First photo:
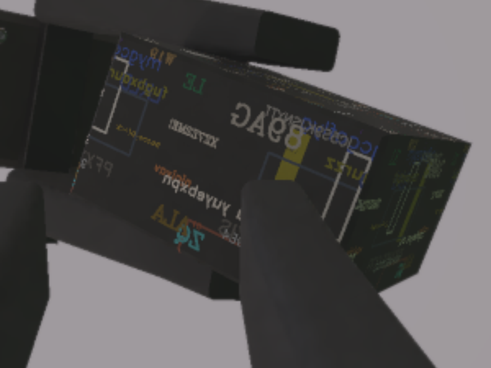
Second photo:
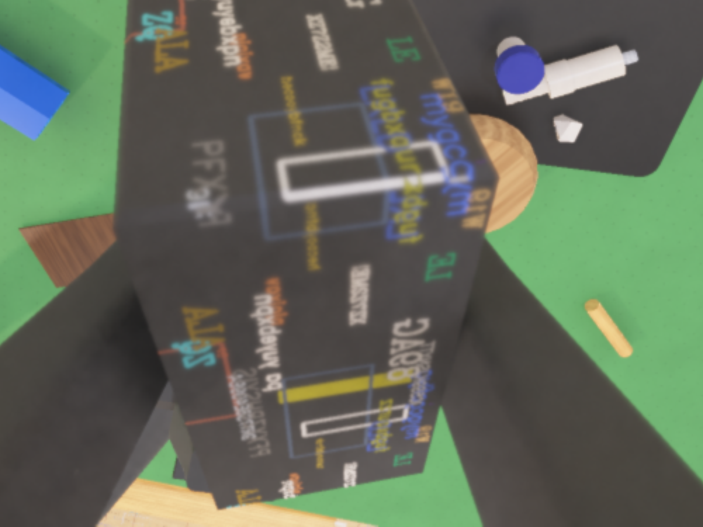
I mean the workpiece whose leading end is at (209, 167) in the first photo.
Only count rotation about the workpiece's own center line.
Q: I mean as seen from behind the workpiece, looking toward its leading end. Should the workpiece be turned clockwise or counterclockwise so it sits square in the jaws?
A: Clockwise
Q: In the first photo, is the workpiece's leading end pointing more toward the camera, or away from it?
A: Toward
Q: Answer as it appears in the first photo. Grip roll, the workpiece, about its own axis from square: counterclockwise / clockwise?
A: Clockwise
